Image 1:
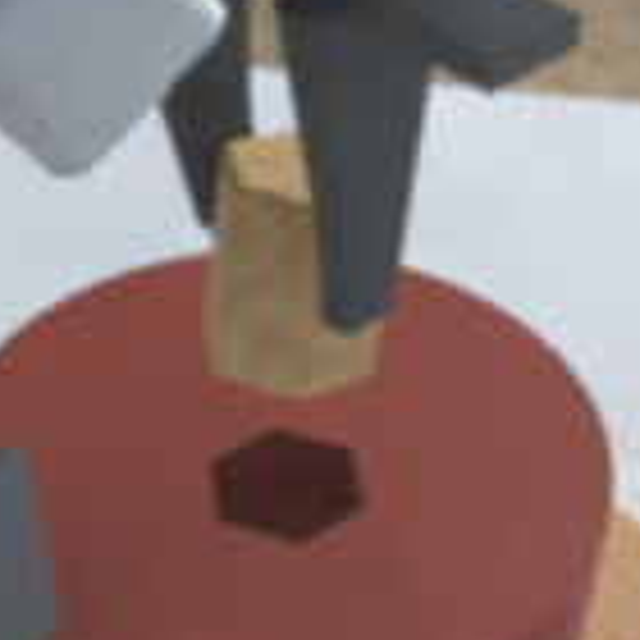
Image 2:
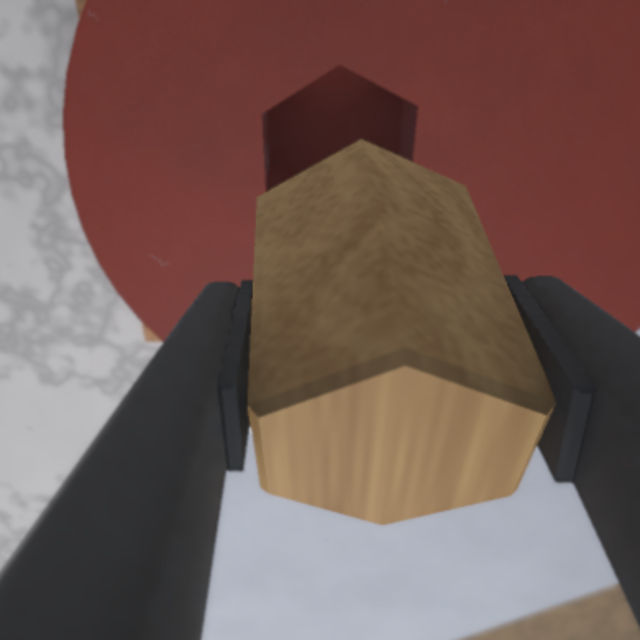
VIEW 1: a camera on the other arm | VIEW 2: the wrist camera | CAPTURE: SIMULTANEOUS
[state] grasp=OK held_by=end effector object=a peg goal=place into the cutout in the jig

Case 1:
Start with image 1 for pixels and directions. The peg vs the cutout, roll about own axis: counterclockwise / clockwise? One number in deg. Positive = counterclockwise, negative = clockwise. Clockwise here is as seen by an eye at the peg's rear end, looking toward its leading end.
1
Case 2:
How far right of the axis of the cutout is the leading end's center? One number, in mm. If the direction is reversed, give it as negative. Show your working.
Leading end at (286, 353), cutout at (287, 483)
Gap along the axis ≈ 36.3 mm
Pushed straight in, it lands at (283, 481)
Its miss has a component of 3.7 px left
Scale that way ≈ 4.55 px/mm
Offset = 3.7 / 4.55 = 0.8 mm
Answer: -0.8
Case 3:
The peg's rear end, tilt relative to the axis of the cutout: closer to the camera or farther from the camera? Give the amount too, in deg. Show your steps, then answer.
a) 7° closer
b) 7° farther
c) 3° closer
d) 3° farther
If it were straight, the peg would be seen about 51° from end-on
It's seen about 58° from end-on
Its rear end leans 58 - 51 = 7° farther from the camera, so its leading end points closer to the camera
Answer: b
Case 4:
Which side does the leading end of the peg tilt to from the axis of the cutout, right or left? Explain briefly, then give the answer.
Leading end at (286, 353)
30 mm back along its center line: (305, 222)
If it were straight, that would be at (288, 230)
The difference has a component of 16.6 px right
At about 5.25 px/mm, that's 16.6 / 5.25 = 3.2 mm
Its rear end leans asin(3.2 / 30) = 6° that way, so its leading end points left
Answer: left
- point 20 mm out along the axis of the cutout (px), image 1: (288, 415)
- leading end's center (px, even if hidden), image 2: (356, 233)
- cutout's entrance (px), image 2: (337, 151)
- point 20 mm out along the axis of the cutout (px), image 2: (343, 191)
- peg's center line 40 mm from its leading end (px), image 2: (389, 445)
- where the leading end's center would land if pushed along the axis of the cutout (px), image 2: (342, 150)
